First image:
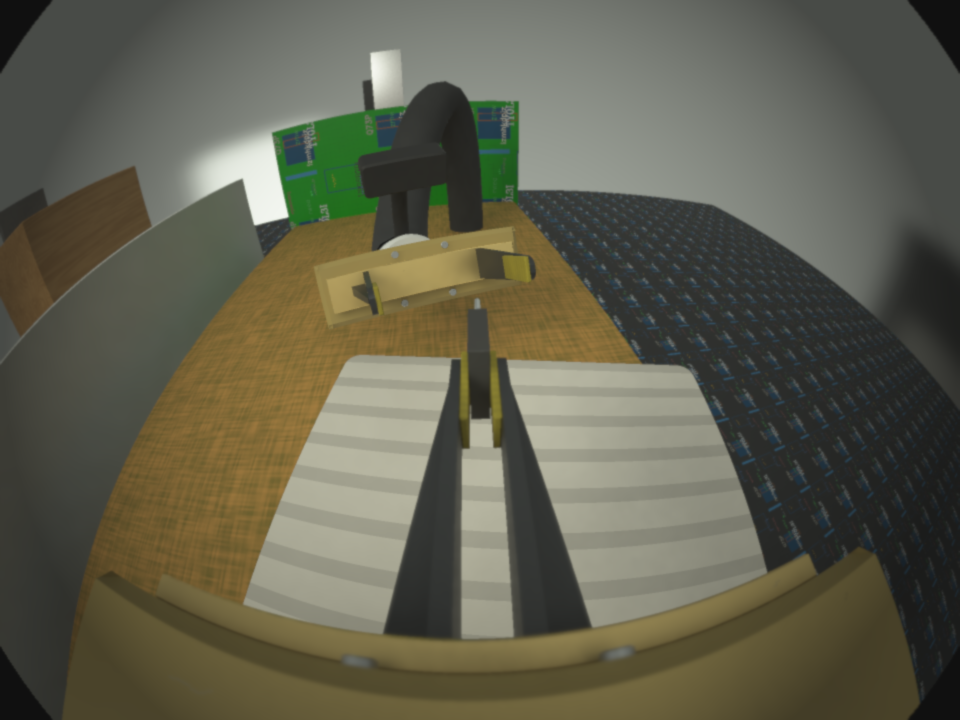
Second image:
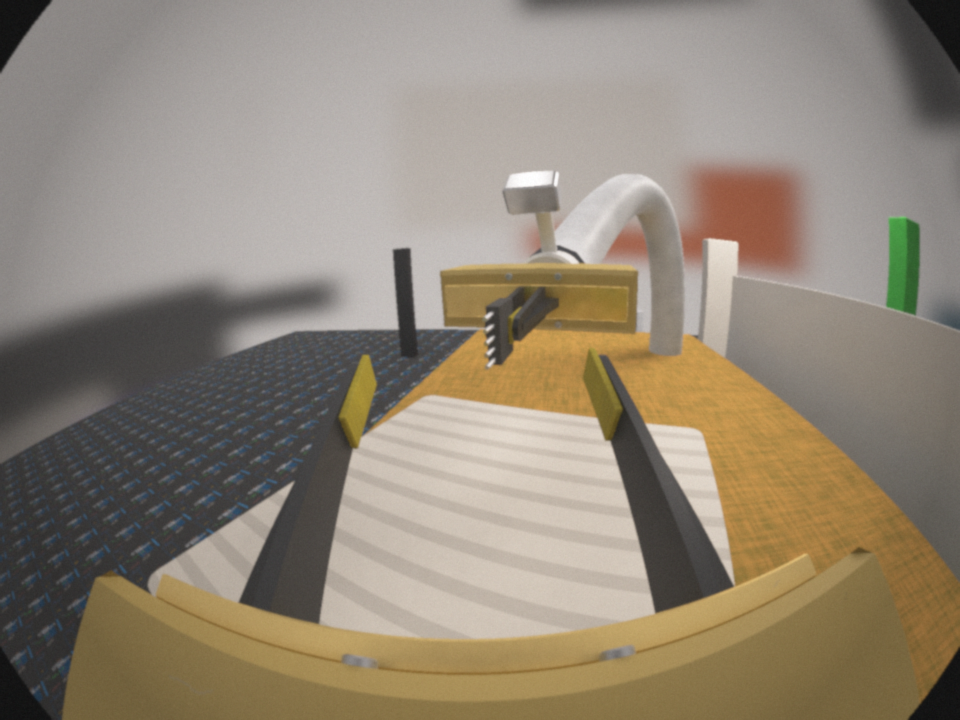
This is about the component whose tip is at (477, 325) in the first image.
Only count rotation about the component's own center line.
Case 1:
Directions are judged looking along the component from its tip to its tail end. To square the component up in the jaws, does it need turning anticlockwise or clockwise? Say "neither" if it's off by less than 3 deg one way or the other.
neither
